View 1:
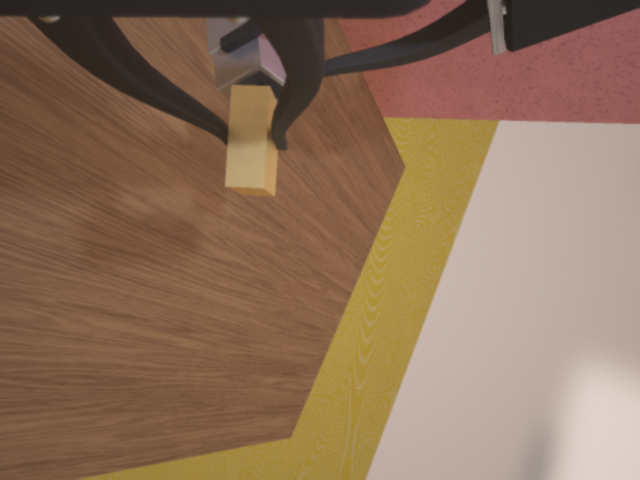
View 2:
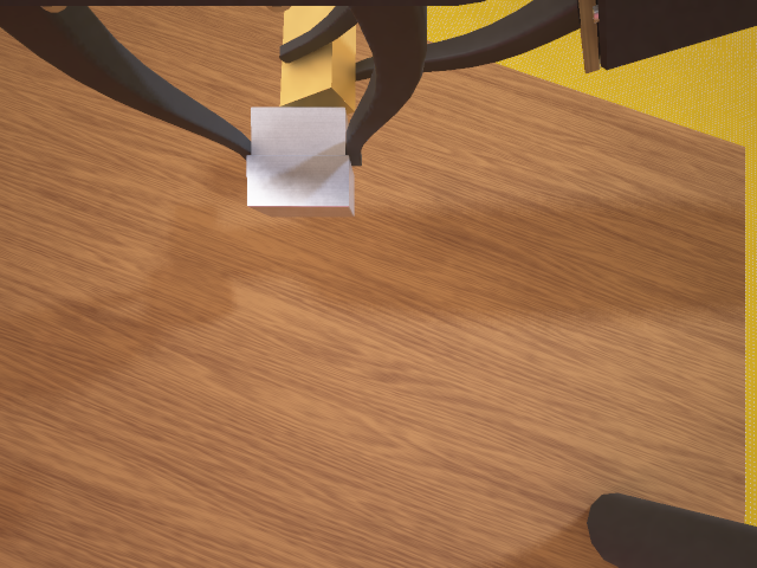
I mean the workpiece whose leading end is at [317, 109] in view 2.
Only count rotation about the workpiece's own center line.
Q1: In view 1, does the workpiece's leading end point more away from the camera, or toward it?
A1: Away

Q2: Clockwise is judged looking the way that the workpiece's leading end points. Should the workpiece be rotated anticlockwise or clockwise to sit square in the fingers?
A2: Clockwise
